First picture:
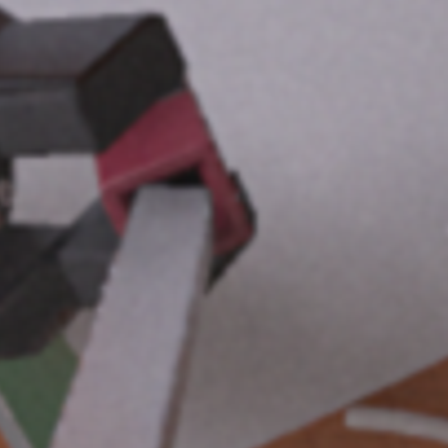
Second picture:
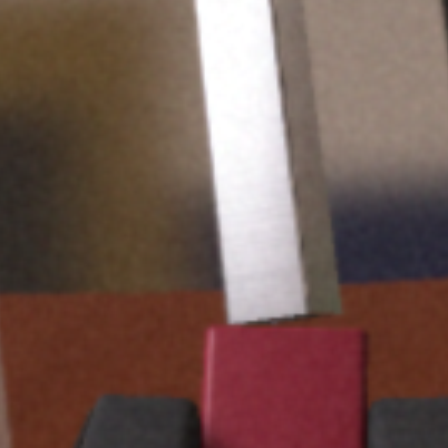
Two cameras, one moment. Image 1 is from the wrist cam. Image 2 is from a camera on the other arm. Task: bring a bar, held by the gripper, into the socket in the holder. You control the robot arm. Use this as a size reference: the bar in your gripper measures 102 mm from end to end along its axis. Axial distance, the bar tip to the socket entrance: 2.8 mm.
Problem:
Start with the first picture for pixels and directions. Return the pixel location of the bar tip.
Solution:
(175, 222)
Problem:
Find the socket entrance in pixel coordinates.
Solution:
(177, 214)
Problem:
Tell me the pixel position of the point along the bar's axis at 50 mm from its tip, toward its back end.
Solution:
(124, 416)
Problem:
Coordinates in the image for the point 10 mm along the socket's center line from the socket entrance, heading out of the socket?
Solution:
(187, 248)
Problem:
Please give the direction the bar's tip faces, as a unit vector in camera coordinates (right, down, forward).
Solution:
[0.20, -0.27, 0.94]
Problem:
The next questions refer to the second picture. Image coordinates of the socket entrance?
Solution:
(289, 344)
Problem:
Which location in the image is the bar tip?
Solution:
(286, 319)
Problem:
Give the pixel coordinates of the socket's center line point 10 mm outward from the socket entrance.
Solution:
(292, 258)
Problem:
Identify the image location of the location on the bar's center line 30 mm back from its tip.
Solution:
(257, 62)
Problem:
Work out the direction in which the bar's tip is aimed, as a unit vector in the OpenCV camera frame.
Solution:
[0.12, 0.94, -0.32]
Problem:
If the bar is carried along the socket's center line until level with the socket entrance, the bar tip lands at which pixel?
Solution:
(285, 343)
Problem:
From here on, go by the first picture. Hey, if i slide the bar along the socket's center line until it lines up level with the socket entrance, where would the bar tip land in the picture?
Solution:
(172, 213)
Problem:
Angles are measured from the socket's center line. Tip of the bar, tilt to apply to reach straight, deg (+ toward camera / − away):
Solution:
6°
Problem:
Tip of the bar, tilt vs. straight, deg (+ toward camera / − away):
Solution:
-6°
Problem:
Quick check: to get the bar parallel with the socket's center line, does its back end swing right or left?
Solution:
Right
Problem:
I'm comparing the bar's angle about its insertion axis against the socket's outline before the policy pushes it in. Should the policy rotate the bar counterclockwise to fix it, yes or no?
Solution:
Yes.
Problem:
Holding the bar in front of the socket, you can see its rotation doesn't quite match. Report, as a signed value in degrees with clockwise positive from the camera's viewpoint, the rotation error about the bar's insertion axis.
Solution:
+22 degrees
